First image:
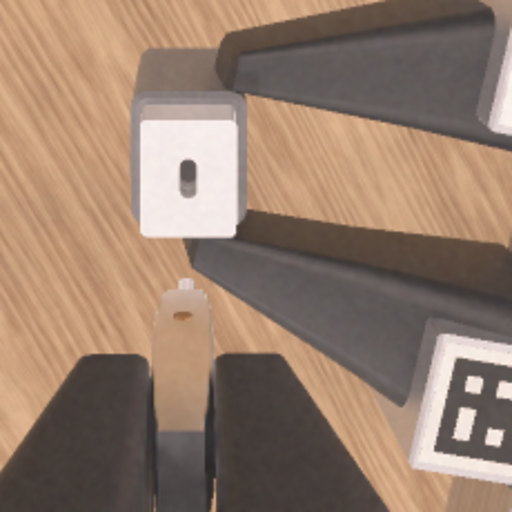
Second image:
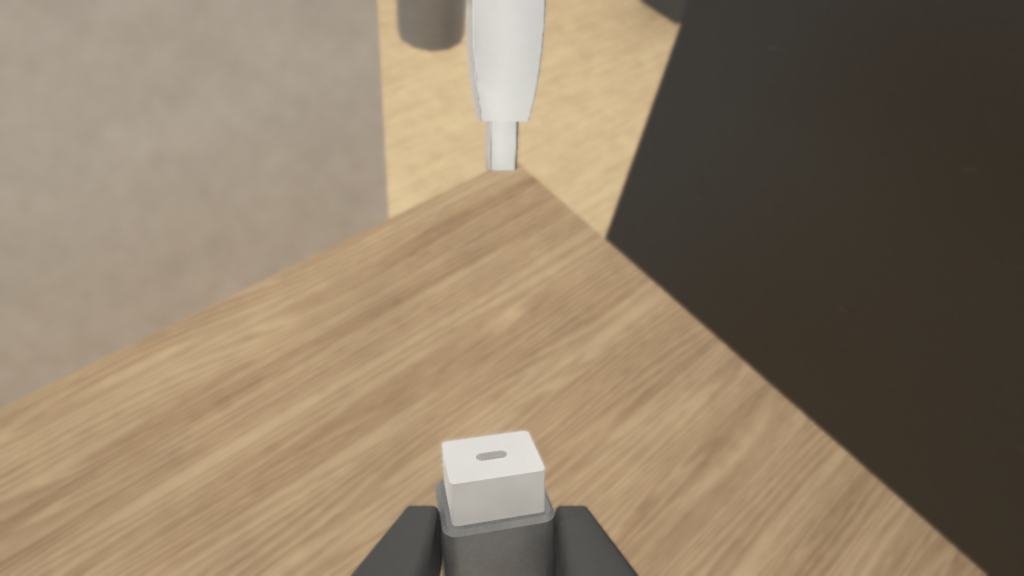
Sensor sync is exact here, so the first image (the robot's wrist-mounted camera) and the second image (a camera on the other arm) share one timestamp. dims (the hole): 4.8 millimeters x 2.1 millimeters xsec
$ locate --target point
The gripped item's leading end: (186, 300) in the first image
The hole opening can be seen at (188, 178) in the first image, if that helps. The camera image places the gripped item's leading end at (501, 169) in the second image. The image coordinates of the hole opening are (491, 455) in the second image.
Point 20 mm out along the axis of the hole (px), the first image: (186, 238)
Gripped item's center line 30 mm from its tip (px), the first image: (182, 454)
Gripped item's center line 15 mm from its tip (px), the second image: (504, 49)
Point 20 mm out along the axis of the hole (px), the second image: (486, 335)
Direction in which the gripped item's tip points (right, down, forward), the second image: [-0.03, 0.95, 0.30]
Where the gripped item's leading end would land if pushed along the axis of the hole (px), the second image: (509, 453)
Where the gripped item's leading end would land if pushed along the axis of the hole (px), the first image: (190, 155)
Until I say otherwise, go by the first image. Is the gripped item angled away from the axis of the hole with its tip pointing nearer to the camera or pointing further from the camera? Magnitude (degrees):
Further, 3°
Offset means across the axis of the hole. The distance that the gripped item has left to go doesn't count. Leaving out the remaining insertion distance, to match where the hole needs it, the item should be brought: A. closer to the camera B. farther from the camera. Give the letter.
B
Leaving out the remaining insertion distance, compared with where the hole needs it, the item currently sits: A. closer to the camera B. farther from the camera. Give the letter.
A
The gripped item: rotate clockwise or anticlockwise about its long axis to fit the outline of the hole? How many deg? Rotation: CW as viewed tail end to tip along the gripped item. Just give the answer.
Clockwise, 1°
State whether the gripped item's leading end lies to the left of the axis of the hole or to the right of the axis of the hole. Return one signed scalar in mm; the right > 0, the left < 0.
+0.1
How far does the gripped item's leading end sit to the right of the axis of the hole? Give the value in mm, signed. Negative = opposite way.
+0.1
